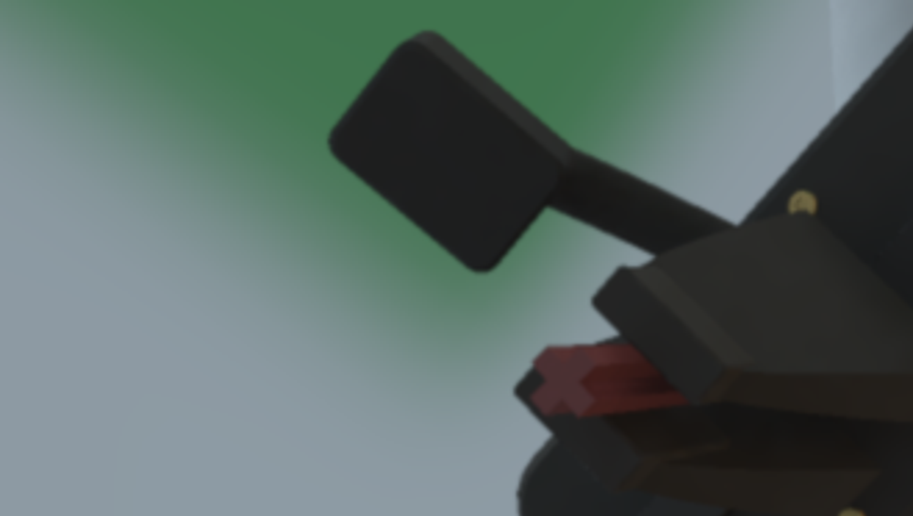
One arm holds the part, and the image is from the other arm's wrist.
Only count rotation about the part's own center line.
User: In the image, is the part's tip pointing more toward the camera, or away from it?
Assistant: toward
